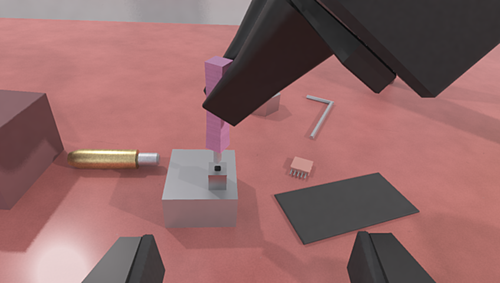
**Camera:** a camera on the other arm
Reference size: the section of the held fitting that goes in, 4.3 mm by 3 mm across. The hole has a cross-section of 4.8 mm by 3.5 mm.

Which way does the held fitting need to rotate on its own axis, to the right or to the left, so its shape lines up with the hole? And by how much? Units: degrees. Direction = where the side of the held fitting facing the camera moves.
Unclear from this view: somewhere between 6.0° right and 51.0° right. A closer look or another angle would help.
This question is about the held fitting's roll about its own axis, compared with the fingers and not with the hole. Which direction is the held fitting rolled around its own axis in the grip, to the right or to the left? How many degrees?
Can't tell exactly from this view: somewhere between 48.0° left and 3.0° left. A closer look or another angle would help.
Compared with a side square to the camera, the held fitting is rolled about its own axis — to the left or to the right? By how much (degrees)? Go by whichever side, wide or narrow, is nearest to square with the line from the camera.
Hard to tell from this view: somewhere between 59.0° left and 14.0° left. A closer look or another angle would help.
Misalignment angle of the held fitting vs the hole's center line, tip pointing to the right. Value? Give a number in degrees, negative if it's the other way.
0.1
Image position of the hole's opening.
[217, 168]
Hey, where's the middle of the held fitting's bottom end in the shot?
[217, 160]
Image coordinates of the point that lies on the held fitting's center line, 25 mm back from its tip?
[218, 120]
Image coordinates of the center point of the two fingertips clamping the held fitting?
[218, 108]
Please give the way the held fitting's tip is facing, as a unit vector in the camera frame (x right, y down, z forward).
[-0.08, 0.80, 0.59]
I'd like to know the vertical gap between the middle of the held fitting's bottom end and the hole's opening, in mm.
4
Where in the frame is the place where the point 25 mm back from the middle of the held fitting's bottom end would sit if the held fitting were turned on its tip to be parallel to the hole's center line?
[218, 119]
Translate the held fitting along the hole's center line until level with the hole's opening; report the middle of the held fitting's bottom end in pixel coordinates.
[217, 166]
